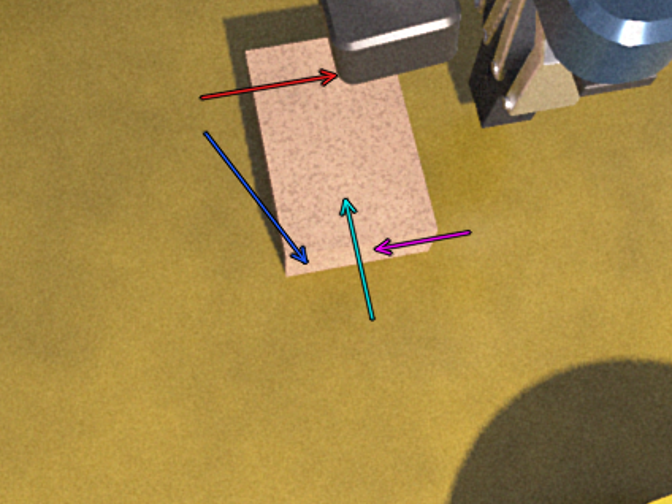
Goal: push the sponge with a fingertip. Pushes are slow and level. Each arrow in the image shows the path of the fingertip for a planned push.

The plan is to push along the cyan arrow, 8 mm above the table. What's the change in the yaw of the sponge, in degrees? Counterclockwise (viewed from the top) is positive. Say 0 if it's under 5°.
0
